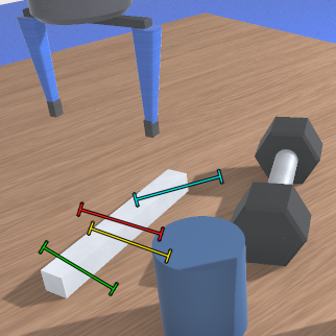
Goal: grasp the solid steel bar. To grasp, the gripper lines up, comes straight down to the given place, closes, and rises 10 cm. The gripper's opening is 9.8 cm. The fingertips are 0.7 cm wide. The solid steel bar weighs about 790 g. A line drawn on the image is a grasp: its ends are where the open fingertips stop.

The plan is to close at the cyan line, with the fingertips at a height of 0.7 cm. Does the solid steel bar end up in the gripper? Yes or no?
No
